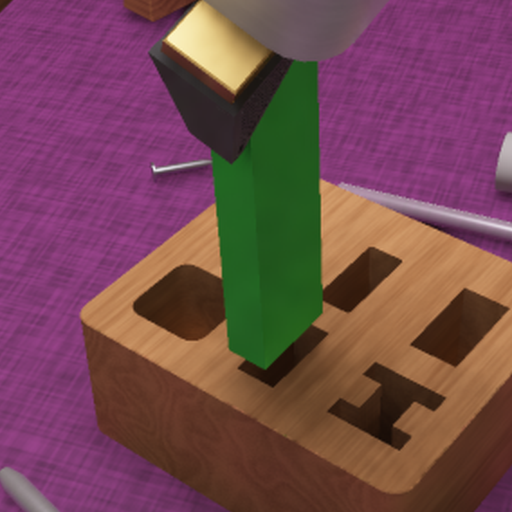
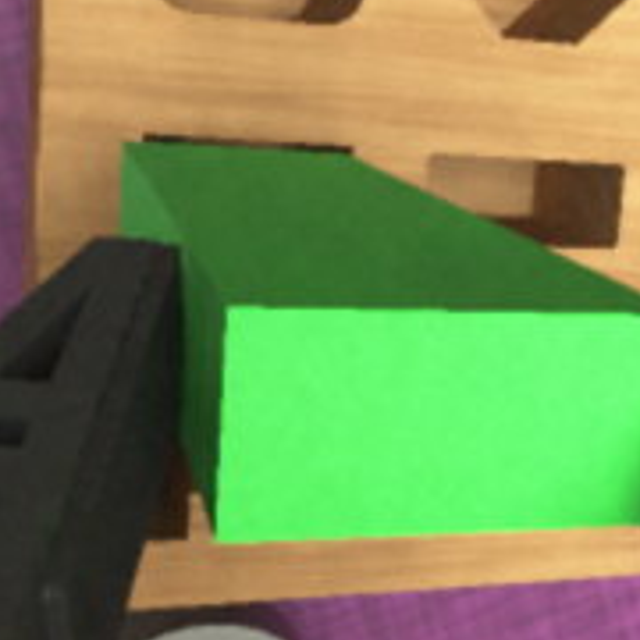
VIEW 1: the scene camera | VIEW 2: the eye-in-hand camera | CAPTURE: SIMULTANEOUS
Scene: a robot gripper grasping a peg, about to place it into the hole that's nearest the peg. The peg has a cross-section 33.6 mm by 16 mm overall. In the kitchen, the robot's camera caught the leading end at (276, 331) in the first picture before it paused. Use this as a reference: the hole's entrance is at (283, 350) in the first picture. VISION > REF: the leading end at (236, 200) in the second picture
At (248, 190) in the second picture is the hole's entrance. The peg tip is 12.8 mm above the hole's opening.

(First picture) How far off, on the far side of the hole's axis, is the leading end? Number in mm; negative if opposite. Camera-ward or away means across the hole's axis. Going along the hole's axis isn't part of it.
-3
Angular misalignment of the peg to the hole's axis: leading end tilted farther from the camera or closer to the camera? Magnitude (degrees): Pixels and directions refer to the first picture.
farther, 1°
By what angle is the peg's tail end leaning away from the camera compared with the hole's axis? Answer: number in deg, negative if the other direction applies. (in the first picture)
-1
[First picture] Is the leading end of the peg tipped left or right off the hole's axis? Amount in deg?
right, 1°
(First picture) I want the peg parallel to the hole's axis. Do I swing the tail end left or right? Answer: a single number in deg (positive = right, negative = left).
1
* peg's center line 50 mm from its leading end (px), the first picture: (270, 223)
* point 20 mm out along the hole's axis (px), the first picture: (282, 309)
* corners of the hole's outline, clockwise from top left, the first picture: (236, 368), (293, 315), (329, 333), (273, 388)
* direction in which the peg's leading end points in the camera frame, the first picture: [0.05, 0.75, 0.66]
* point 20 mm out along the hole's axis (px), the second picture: (272, 207)
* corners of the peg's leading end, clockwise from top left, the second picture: (122, 140), (348, 154), (341, 255), (118, 248)
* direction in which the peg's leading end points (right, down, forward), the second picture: [-0.34, -0.19, 0.92]
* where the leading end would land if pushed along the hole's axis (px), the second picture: (222, 189)
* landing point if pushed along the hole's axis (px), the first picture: (277, 357)
